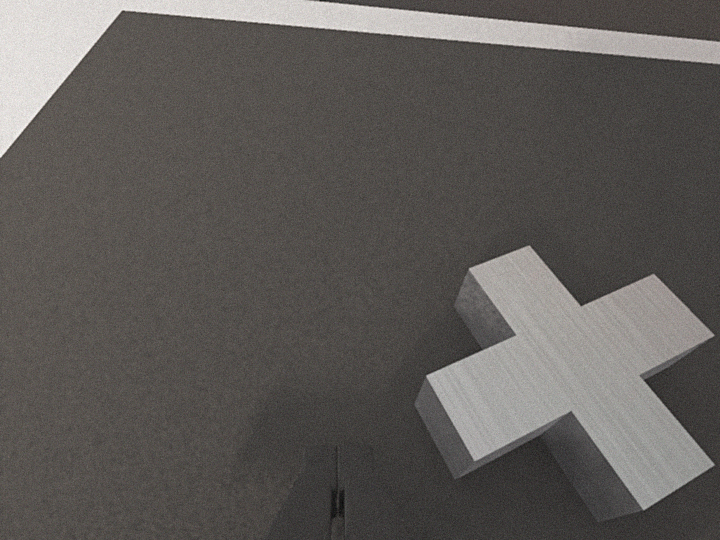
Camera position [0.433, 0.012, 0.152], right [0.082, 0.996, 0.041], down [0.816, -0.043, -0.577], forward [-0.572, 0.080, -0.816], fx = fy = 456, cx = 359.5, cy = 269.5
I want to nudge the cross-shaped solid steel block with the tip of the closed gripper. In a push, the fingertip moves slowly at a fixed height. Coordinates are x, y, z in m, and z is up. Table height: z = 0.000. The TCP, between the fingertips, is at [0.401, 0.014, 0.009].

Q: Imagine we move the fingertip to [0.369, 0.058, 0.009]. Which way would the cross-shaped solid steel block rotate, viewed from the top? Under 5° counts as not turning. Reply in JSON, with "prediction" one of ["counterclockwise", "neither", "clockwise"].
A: {"prediction": "clockwise"}
